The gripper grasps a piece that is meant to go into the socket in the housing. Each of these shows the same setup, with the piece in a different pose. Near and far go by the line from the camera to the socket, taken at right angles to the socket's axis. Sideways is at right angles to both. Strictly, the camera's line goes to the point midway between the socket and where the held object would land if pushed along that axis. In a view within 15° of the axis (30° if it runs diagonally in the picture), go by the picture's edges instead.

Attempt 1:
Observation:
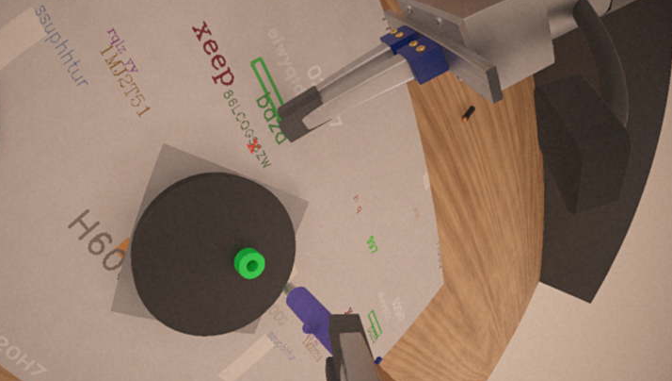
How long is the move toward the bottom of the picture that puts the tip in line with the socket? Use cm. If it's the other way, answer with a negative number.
+0.39
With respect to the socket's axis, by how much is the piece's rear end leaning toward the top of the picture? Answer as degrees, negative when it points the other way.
-4.5
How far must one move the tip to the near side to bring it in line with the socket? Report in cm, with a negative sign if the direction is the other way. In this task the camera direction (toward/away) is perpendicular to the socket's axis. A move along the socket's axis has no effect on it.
+0.50
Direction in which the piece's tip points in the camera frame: [-0.49, -0.37, 0.79]
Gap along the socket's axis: 2.60 cm

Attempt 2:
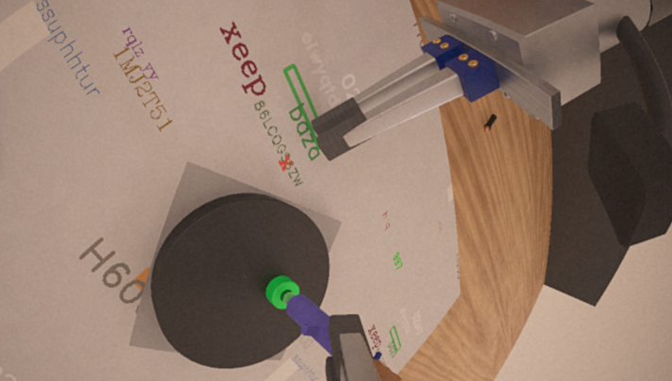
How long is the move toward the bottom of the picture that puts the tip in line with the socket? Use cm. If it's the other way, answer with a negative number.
0.00
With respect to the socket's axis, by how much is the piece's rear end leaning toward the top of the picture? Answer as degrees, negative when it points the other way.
0.0
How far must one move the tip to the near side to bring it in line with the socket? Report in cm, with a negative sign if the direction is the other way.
0.00
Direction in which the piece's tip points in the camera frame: [-0.49, -0.25, 0.83]
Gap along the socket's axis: 0.19 cm

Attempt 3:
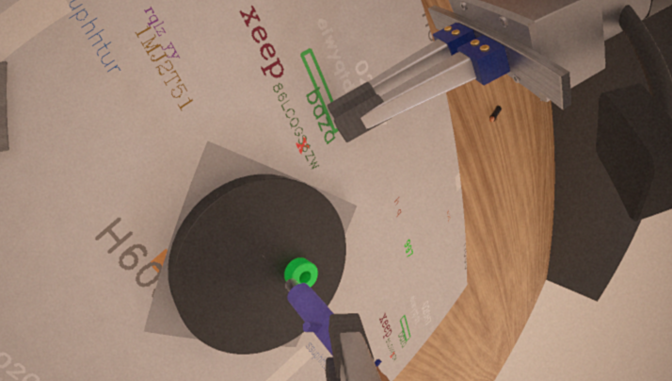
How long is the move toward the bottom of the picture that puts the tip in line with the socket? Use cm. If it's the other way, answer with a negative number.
-0.64
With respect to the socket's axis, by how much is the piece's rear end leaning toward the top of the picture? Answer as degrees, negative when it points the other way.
-8.0
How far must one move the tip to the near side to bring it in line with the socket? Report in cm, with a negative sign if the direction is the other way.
-0.55
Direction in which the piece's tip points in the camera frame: [-0.47, -0.42, 0.78]
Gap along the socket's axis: 0.07 cm

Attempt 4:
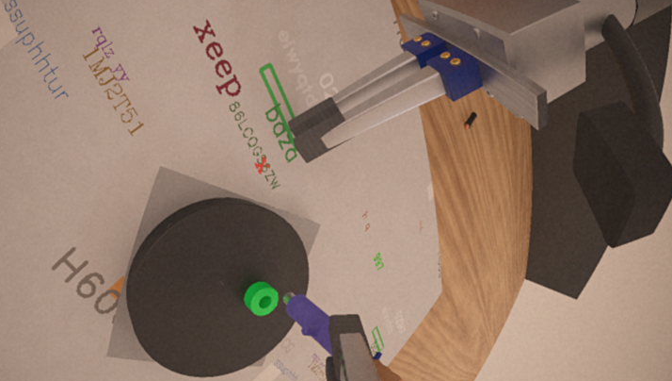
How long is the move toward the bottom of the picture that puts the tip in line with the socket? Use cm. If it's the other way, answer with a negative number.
+0.85
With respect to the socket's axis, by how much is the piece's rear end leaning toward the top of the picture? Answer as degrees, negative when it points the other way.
-2.7
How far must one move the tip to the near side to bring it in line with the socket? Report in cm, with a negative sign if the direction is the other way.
+0.64
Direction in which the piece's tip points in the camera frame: [-0.49, -0.25, 0.83]
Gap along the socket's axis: 0.29 cm

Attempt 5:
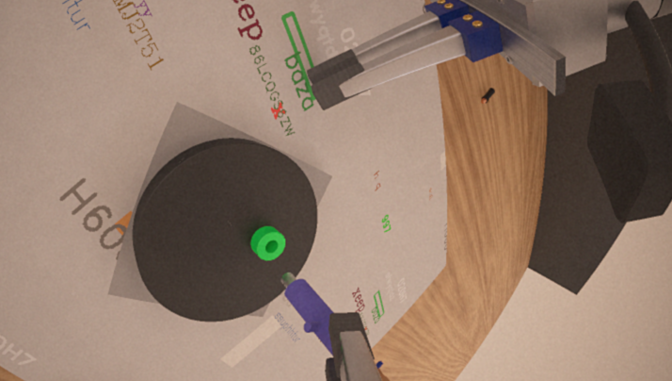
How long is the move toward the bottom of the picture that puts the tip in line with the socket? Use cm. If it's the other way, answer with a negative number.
-0.52
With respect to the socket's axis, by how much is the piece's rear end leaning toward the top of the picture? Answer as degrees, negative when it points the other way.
-4.8
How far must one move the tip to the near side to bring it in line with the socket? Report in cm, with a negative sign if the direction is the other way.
+0.81
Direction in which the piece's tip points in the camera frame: [-0.51, -0.50, 0.69]
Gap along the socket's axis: 1.21 cm

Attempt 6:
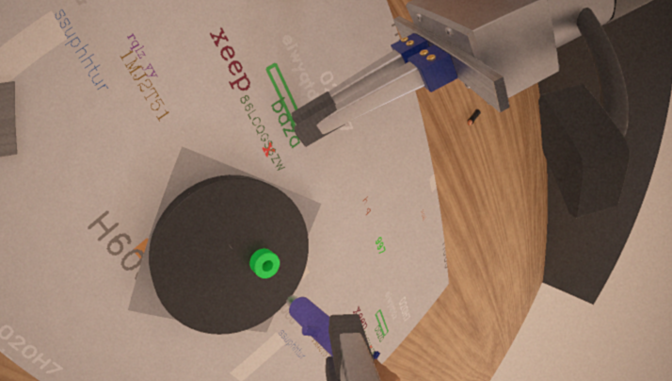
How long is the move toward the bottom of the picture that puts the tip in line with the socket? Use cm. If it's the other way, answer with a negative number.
-0.45
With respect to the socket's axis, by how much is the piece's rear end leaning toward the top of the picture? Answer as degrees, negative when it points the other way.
+0.2
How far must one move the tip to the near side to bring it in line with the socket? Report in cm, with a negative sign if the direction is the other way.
+0.47
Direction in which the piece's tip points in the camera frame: [-0.45, -0.21, 0.87]
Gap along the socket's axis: 2.68 cm

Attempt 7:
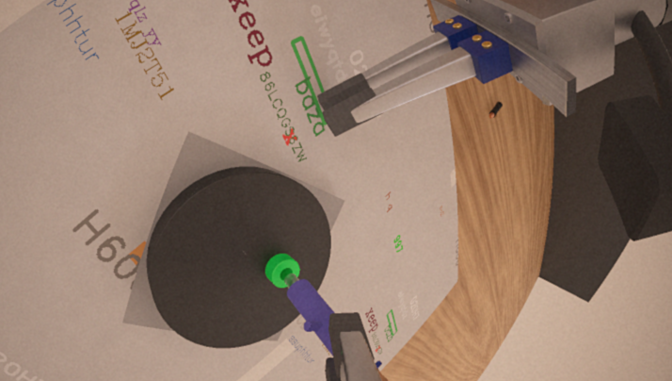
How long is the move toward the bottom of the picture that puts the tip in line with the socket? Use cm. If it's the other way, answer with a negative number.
-0.03
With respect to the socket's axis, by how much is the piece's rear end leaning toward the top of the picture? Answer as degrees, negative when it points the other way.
-6.9
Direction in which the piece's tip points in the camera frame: [-0.48, -0.48, 0.73]
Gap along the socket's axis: 0.33 cm

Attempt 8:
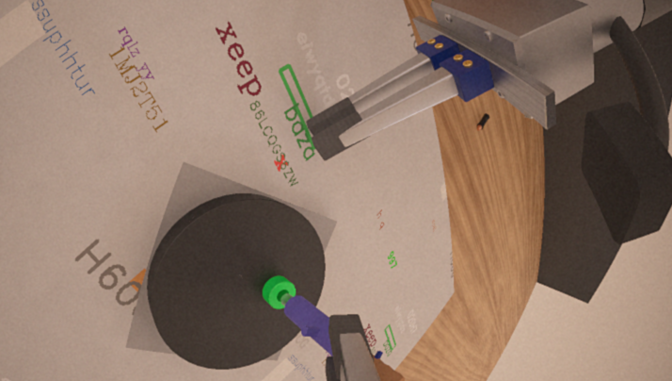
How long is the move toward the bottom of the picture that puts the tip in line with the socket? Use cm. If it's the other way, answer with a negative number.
-0.02
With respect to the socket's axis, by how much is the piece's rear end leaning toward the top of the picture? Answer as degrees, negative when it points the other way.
+0.6
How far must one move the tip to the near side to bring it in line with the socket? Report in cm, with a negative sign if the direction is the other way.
+0.03
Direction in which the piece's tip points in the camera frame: [-0.52, -0.24, 0.82]
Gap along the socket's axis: 0.28 cm
